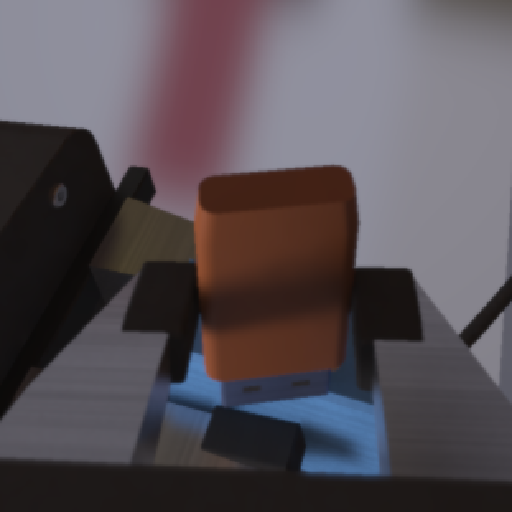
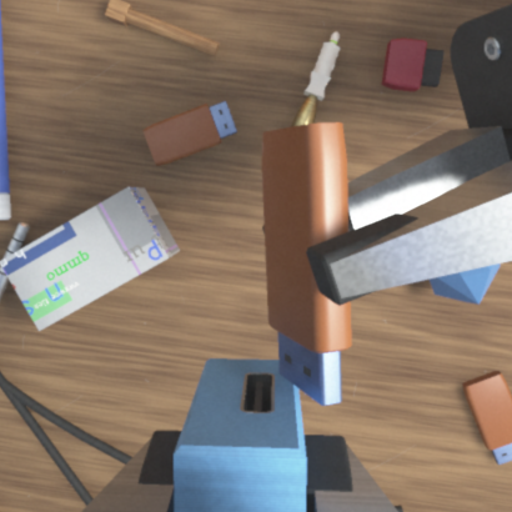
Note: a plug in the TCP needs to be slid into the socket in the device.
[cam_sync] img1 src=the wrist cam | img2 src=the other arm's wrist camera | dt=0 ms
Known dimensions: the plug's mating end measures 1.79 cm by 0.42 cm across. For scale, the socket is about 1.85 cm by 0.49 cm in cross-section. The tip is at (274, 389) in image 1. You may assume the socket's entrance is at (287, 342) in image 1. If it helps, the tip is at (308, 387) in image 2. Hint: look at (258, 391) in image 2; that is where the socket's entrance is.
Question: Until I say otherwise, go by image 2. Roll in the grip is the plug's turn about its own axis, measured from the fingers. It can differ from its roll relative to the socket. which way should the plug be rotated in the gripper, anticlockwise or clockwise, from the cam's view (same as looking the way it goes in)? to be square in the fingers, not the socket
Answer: clockwise
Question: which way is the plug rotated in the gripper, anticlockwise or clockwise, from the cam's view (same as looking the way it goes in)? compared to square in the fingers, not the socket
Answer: anticlockwise
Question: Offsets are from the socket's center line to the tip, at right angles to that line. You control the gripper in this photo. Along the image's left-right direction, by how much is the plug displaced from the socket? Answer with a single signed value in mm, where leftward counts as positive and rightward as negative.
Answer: -9.2 mm
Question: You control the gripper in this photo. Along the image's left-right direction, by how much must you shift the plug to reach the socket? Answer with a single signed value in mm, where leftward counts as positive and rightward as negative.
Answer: +9.2 mm
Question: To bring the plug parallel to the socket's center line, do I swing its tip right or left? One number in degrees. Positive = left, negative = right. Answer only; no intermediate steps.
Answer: +2
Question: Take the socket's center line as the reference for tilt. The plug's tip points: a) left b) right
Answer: b
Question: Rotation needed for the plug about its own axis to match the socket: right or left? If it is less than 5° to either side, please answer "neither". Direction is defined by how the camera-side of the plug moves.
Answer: Left
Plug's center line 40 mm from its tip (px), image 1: (276, 225)
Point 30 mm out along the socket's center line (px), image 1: (288, 232)
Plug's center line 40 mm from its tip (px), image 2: (301, 168)
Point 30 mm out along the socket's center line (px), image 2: (258, 230)
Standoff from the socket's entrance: 0.9 mm
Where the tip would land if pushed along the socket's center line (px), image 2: (308, 391)
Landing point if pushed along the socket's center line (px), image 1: (274, 392)
